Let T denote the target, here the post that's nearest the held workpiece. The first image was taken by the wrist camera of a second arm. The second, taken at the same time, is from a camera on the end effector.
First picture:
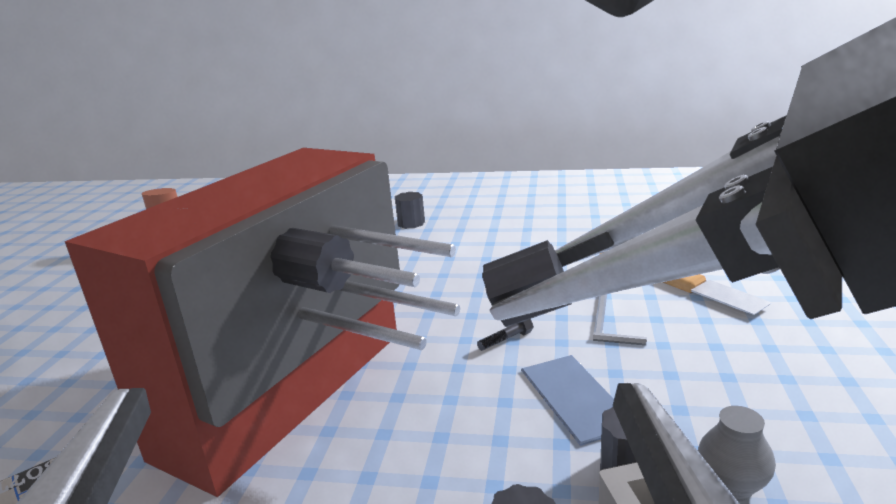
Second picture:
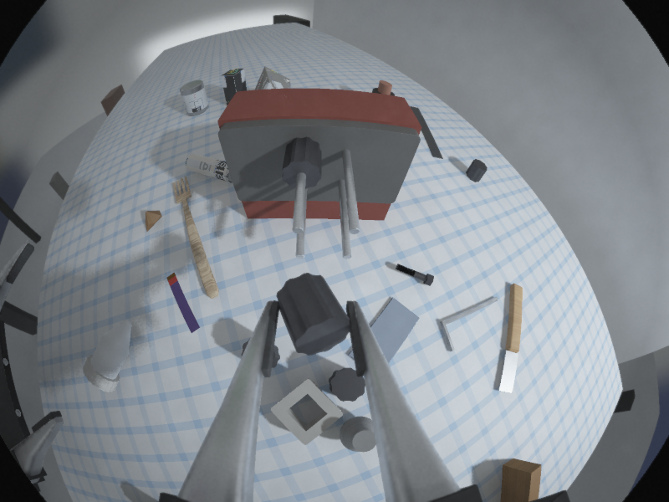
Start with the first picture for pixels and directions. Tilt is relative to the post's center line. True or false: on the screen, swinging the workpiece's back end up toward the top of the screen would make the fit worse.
True
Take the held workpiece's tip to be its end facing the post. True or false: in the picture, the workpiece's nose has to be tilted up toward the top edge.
True
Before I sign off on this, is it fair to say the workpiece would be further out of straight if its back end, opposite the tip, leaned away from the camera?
Yes
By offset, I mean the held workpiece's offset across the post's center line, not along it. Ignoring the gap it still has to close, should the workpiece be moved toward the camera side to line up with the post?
Yes
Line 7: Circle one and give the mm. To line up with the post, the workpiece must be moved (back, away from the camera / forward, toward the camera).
Forward, toward the camera, 3.1 mm
